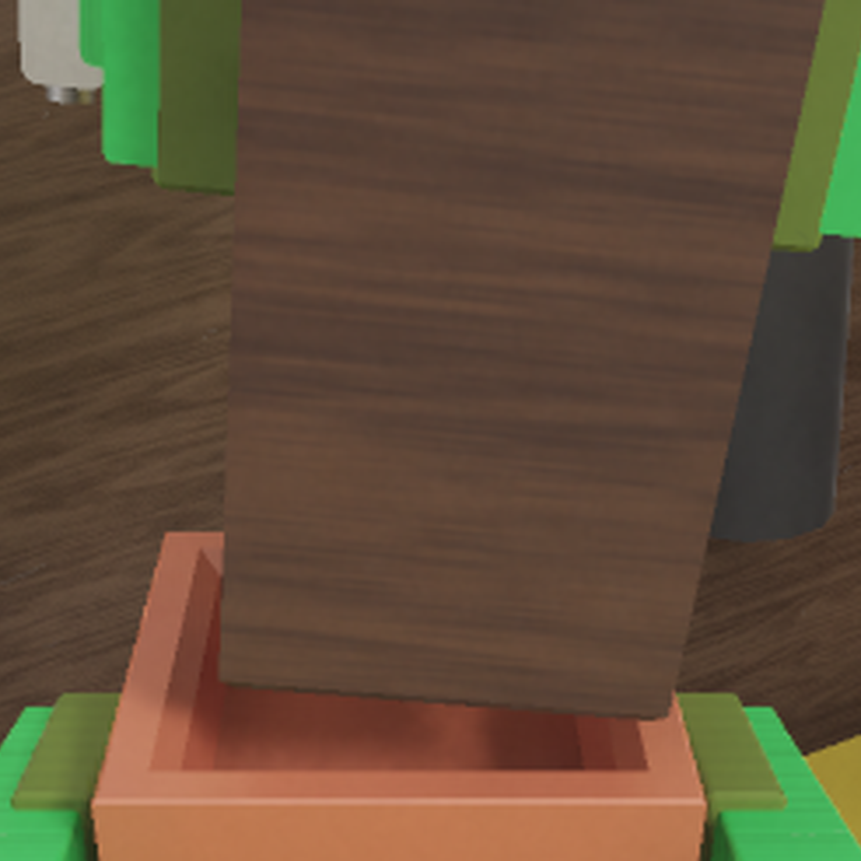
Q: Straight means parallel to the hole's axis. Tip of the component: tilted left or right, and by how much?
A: Left by 5°

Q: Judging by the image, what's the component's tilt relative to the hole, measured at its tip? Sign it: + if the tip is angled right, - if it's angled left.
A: -5°

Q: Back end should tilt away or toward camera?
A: toward

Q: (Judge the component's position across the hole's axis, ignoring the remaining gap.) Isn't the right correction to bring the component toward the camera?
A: No

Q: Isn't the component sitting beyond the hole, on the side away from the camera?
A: No

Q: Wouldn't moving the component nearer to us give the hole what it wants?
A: No

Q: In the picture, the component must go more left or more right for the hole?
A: More left
